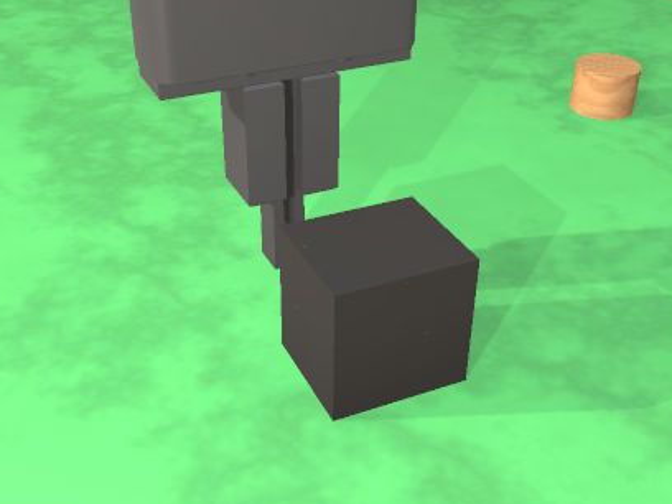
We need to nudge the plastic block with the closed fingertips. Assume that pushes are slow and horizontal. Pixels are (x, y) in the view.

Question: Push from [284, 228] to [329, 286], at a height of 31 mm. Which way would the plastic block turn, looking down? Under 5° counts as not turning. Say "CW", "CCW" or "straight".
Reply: CCW
